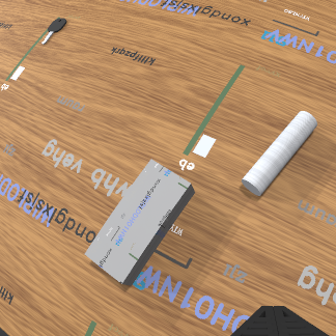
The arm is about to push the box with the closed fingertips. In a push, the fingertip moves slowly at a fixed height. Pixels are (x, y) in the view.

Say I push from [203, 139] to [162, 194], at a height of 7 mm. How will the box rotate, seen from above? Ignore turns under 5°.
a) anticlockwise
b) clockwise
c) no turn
c
